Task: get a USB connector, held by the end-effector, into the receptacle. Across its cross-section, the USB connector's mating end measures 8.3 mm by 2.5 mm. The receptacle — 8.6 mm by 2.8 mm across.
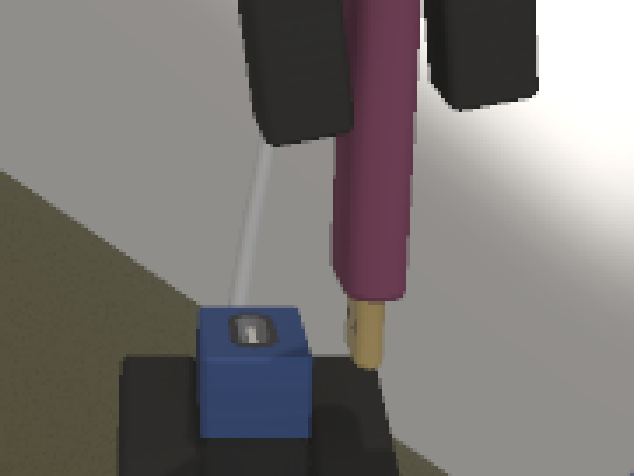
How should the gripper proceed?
Turn the USB connector 2° clockwise, as seen from its rear end. Move the USB connector 10 mm to the left and 7 mm further from the camera. Then guide it straight in.
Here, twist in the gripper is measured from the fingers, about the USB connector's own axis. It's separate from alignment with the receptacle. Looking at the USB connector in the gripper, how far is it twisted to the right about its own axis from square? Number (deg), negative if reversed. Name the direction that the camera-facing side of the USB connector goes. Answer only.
-2
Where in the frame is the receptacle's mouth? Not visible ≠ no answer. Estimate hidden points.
(252, 329)
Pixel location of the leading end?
(363, 354)
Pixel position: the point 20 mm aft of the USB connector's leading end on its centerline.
(373, 139)
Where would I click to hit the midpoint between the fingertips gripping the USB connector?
(393, 106)
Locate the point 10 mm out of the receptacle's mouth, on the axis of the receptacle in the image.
(254, 229)
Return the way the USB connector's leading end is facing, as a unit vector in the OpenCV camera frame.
[0.00, 0.94, 0.34]
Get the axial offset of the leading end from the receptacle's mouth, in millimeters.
0 mm
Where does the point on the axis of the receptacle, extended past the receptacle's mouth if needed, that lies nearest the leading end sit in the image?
(252, 328)
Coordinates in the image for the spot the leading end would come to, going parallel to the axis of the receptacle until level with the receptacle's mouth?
(363, 355)
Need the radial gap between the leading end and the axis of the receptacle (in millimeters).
12 mm
